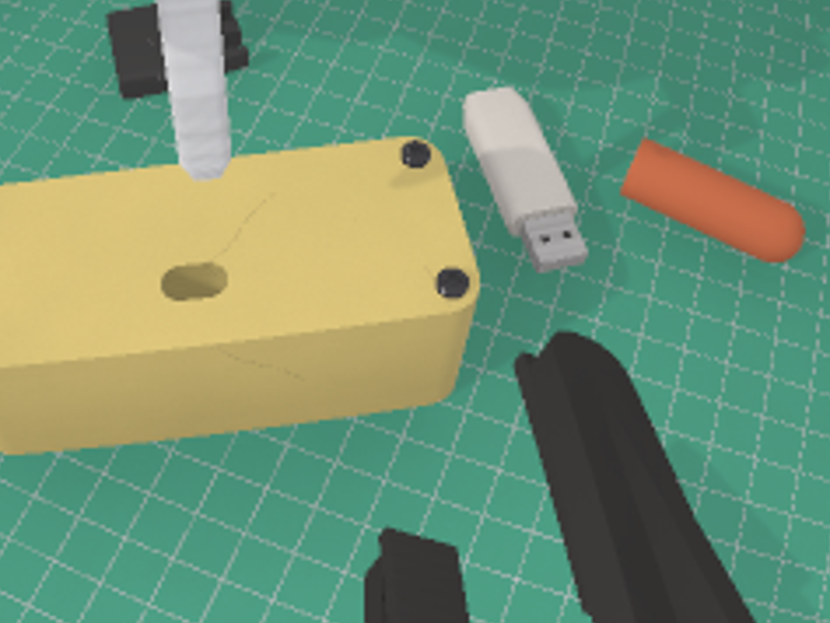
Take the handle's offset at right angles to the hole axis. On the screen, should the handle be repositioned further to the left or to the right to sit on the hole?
It should be repositioned further to the left.
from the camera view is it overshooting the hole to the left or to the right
to the right
